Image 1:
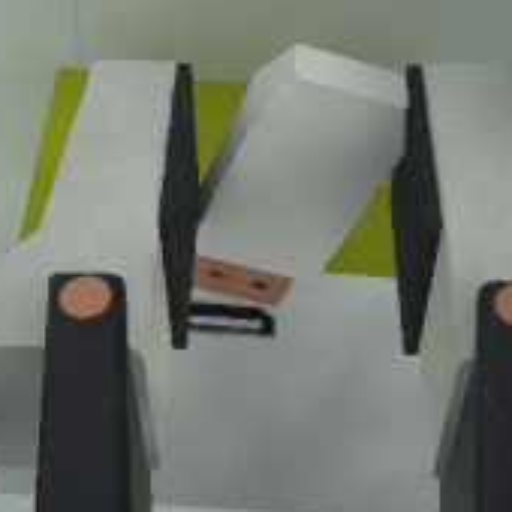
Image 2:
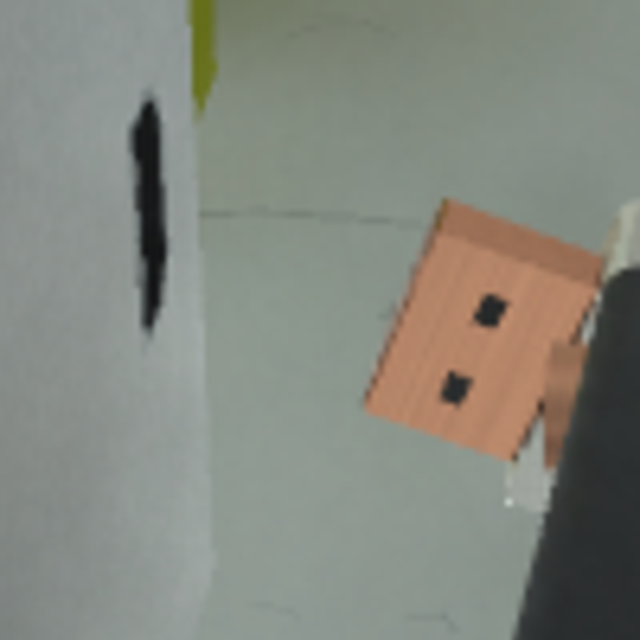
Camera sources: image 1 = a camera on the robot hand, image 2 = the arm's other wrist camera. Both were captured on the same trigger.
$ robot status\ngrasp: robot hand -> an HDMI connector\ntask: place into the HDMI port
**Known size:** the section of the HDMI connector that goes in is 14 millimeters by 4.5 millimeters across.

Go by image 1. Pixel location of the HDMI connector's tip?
(228, 283)
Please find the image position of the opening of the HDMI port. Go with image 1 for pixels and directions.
(225, 318)
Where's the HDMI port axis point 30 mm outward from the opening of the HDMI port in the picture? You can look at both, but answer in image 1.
(244, 186)
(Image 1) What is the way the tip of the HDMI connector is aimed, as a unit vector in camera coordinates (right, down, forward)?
[-0.32, 0.62, 0.72]
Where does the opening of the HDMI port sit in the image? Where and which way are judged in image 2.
(150, 213)
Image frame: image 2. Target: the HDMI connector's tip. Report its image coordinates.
(403, 296)
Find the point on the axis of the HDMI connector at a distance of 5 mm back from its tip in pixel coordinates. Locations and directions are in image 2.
(492, 327)
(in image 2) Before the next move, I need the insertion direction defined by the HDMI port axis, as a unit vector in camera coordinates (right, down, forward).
[-0.99, -0.14, -0.07]
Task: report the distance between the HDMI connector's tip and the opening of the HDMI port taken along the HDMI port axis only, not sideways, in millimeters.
14.5
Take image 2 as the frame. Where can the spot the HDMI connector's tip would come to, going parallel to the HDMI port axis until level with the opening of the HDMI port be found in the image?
(130, 255)
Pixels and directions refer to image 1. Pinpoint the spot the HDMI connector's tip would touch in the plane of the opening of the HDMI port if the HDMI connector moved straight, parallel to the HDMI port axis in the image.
(220, 342)
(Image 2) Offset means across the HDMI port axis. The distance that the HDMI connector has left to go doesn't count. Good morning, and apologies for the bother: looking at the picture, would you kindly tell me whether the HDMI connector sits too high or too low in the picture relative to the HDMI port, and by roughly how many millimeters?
Too low, by 2.4 mm
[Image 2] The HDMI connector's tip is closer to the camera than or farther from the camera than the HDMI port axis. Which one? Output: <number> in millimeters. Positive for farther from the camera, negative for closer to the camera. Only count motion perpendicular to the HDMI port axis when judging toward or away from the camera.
-3.6
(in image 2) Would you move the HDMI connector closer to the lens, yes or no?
No
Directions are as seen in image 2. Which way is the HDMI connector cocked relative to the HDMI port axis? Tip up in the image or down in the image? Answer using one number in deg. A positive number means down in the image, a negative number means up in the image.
-11
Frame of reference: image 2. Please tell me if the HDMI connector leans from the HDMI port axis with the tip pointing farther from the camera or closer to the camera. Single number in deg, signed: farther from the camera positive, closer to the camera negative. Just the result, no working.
-9
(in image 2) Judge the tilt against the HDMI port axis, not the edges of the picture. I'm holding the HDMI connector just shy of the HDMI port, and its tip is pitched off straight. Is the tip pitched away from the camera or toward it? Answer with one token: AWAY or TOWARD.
TOWARD
